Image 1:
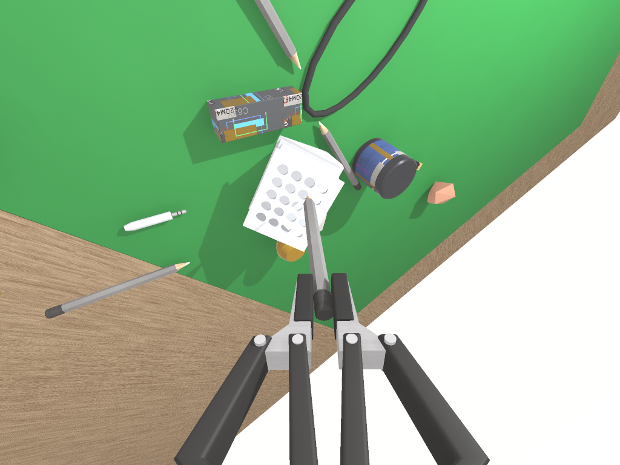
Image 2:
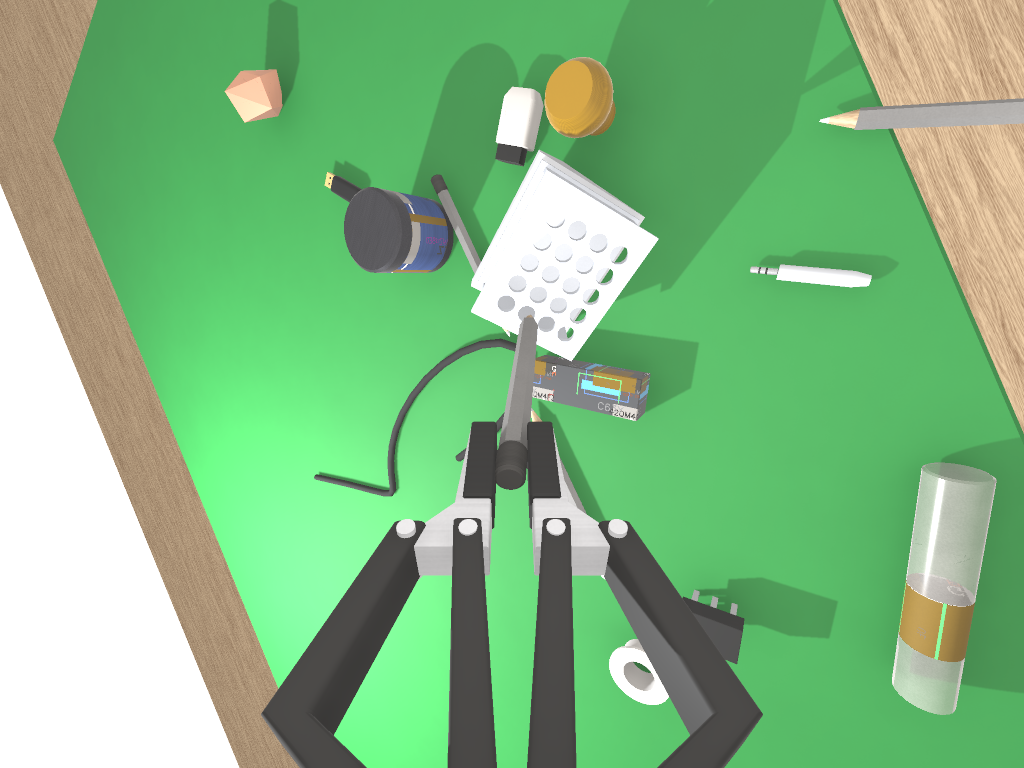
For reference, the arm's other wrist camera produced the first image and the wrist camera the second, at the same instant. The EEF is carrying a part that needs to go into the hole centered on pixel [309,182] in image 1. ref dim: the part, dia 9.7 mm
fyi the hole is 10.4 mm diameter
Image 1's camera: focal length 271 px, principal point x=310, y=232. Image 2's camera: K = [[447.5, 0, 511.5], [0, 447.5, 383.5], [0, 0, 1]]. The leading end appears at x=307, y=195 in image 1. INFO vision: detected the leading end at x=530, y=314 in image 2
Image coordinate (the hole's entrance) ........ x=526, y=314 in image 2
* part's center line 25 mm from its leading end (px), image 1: x=309, y=208
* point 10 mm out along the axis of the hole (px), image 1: x=309, y=186
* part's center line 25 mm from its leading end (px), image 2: x=528, y=332
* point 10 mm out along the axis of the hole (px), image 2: x=527, y=321
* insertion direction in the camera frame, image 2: [0.00, -0.54, 0.84]
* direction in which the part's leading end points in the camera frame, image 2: [0.08, -0.49, 0.87]
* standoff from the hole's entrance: 15.6 mm
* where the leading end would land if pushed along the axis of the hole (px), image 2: x=529, y=303
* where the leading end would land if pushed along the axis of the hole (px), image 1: x=308, y=189

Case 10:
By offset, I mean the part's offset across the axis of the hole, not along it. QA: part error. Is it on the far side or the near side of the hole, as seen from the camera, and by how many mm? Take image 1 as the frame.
Far side, 6.7 mm

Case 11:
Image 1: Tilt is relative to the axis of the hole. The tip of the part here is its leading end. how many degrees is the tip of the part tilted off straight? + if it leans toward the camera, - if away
+3°
